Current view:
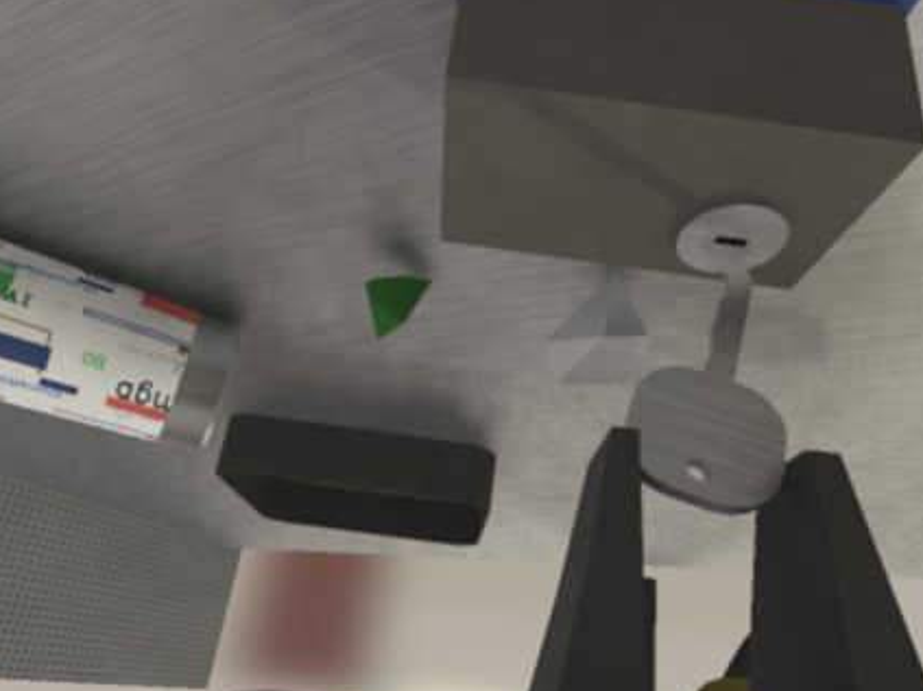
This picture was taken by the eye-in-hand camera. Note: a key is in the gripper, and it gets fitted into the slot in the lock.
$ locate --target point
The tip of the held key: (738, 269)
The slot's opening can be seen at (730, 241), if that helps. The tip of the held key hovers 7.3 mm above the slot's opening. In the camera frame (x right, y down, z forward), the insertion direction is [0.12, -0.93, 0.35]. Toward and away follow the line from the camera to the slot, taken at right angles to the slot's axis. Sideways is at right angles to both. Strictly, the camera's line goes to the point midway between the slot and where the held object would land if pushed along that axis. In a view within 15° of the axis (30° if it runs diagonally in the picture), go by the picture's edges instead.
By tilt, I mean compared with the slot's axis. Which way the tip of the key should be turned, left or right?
It should be turned to the left.
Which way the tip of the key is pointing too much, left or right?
It points too much to the right.
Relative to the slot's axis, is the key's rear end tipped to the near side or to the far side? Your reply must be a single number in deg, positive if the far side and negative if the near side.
-19
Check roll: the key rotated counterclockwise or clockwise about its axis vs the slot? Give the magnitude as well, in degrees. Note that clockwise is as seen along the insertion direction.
Can't tell exactly from this view: somewhere between 17° clockwise and 12° counterclockwise. A closer look or another angle would help.
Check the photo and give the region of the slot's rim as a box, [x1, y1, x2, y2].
[712, 235, 749, 247]
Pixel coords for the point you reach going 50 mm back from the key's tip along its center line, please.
(699, 454)
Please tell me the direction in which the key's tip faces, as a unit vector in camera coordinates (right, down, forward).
[0.36, -0.76, 0.54]
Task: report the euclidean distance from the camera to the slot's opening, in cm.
15.2 cm
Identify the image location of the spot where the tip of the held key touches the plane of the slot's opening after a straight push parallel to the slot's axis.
(737, 241)
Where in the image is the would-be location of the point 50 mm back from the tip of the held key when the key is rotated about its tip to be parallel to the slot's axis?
(746, 499)
